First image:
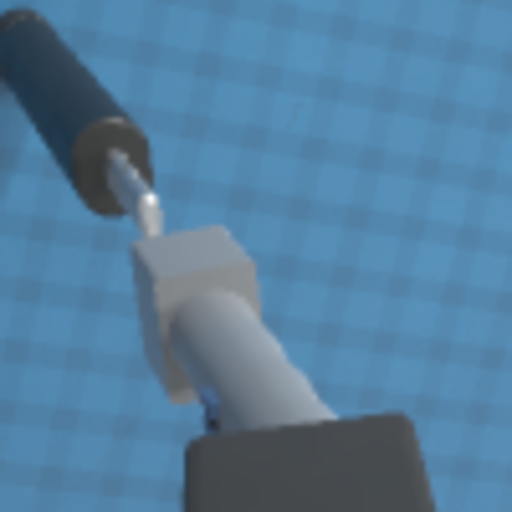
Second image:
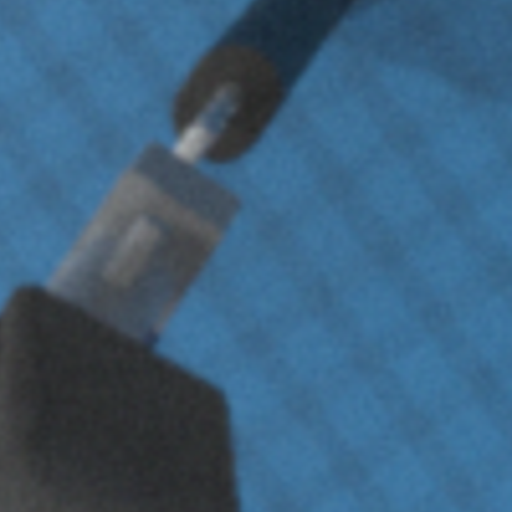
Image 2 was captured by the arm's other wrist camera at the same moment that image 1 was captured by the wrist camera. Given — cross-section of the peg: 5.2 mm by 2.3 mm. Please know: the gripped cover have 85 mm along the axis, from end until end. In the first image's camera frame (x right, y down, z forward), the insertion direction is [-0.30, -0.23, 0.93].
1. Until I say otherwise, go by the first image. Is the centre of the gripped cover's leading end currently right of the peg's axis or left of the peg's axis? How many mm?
left, 1.9 mm

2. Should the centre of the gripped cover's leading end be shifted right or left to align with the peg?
right

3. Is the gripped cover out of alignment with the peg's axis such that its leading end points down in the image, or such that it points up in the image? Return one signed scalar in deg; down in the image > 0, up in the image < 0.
0
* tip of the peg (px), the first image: [151, 219]
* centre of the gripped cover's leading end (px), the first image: [183, 292]
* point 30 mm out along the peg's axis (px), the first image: [214, 302]
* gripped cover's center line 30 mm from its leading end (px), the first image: [261, 404]
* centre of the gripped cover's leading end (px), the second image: [159, 228]
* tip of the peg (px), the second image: [188, 152]
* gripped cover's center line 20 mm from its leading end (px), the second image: [116, 288]
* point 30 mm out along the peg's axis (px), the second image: [129, 227]
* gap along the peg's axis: 25.5 mm
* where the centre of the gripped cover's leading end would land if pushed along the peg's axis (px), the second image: [206, 164]
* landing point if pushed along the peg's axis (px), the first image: [134, 222]

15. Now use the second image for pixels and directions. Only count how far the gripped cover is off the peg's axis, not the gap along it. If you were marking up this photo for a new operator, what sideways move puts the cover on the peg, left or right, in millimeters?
Left, 1.6 mm

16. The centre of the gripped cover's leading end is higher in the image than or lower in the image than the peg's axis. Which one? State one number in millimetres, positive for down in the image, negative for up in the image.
+1.1

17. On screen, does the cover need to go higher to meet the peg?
Yes
